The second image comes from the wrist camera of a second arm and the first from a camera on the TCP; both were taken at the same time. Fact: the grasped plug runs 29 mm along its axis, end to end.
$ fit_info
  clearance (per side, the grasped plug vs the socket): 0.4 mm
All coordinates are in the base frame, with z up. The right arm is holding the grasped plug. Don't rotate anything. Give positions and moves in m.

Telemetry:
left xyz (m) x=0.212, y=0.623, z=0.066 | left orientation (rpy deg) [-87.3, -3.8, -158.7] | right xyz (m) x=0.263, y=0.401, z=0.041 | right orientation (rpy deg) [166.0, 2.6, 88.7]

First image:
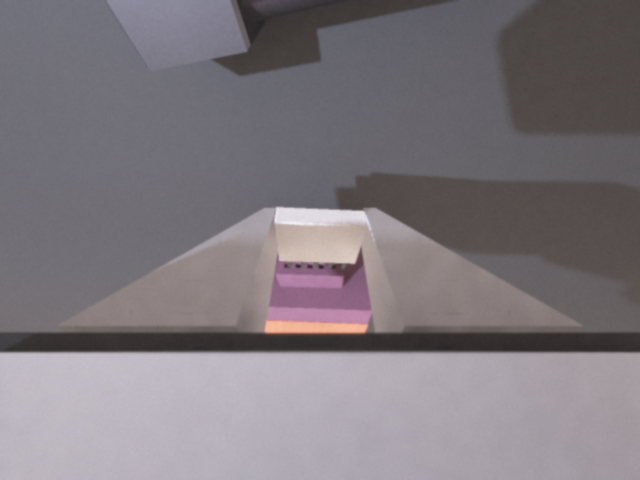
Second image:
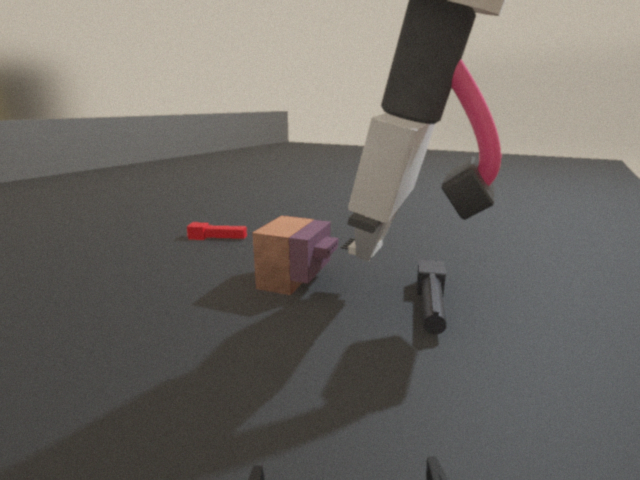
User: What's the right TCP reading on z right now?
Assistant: 0.041
